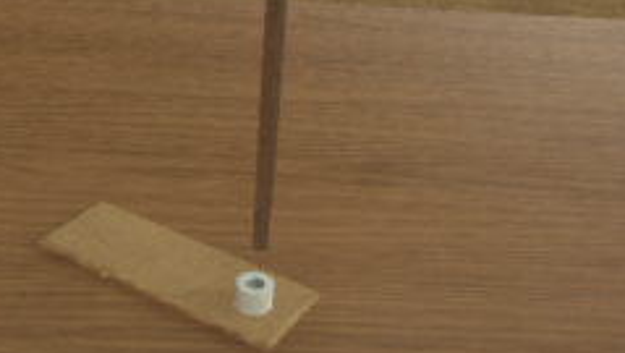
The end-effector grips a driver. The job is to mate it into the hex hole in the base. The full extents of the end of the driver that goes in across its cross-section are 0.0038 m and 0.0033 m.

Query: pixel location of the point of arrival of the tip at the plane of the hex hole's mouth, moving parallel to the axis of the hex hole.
[256, 278]
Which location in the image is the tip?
[260, 247]
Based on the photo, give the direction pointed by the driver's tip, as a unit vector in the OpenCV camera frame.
[-0.02, 0.79, 0.62]
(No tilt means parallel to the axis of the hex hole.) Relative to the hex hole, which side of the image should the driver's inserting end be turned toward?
Left
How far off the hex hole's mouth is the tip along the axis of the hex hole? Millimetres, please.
8.2 mm
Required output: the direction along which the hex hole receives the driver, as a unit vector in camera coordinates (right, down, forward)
[-0.06, 0.81, 0.58]
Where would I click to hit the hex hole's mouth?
[255, 283]
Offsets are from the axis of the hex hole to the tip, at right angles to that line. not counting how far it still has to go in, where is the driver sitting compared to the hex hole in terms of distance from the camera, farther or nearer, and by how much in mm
farther, 1.6 mm
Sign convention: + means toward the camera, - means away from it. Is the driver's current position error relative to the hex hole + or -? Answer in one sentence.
The error is -.
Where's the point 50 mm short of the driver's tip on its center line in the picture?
[275, 11]
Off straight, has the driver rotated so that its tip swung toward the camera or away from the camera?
Away from the camera
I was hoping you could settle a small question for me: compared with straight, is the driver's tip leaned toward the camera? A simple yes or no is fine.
No
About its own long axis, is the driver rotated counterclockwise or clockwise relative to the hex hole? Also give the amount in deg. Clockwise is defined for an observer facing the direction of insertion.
Hard to tell from this view: probably between 21 degrees clockwise and 37 degrees counterclockwise. A closer look or another angle would help.
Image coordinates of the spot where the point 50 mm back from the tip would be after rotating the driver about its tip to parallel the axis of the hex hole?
[286, 6]
